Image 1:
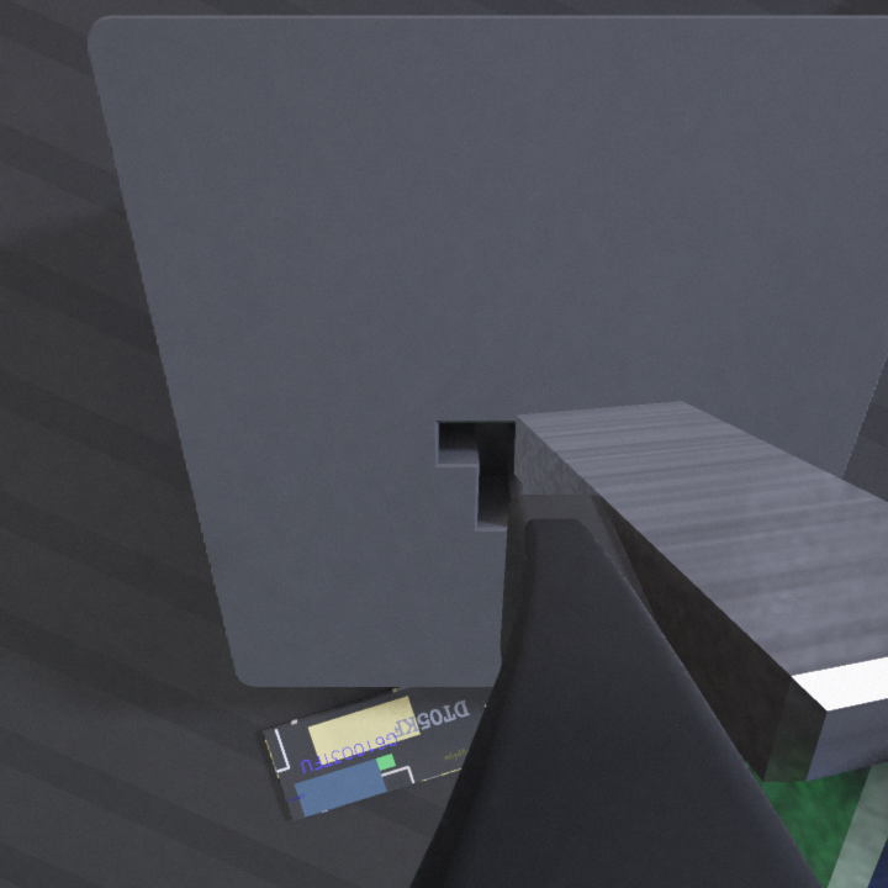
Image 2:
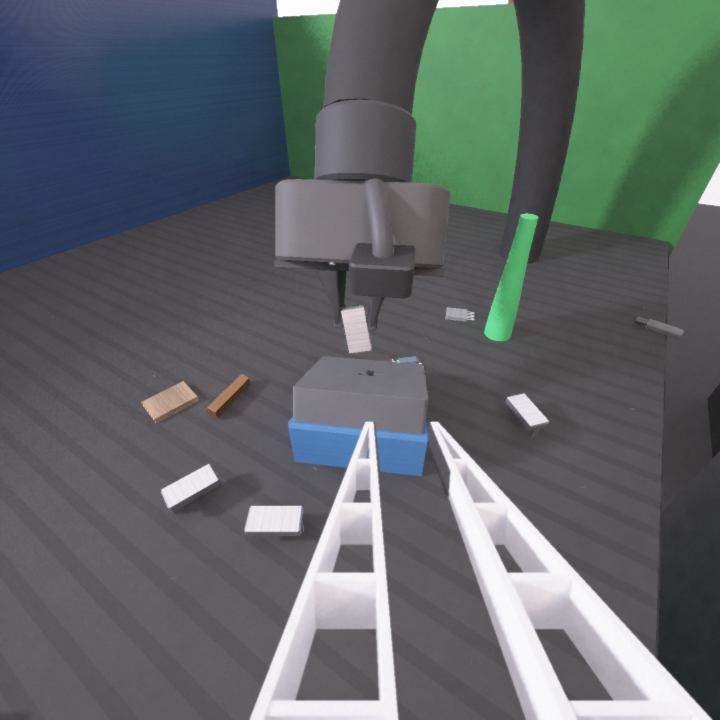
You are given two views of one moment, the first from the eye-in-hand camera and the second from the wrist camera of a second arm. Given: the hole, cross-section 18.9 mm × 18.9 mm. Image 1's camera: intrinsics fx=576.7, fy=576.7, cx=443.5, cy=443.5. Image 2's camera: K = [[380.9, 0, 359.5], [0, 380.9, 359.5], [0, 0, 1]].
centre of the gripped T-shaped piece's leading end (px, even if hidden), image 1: (589, 484)
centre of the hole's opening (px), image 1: (499, 479)
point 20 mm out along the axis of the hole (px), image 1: (513, 562)
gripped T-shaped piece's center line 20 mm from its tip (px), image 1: (705, 594)
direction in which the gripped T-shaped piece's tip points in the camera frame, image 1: [-0.22, -0.36, 0.91]
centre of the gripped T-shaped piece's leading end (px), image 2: (361, 349)
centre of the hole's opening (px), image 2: (370, 372)
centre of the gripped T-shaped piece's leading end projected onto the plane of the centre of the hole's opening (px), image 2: (360, 376)
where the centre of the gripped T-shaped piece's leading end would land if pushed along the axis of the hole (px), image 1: (553, 401)

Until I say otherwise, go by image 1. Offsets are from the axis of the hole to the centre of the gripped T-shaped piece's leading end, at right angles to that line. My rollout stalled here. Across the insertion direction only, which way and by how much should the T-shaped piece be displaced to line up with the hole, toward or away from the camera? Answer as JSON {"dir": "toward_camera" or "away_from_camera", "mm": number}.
{"dir": "away_from_camera", "mm": 10.3}

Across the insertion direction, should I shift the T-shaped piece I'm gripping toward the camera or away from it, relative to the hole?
I should shift it away from the camera.

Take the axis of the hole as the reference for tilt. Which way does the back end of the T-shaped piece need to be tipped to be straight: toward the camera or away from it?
The back end needs to be tipped away from the camera.

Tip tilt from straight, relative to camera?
2.0° away from the camera.

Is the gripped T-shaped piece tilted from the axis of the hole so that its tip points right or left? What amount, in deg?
13.7° left

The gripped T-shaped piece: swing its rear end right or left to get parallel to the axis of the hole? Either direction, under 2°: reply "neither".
left

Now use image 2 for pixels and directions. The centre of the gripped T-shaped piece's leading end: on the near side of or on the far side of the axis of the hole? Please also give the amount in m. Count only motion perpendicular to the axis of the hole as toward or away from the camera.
0.0123 m to the near side

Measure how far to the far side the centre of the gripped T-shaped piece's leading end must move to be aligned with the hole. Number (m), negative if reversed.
0.0123
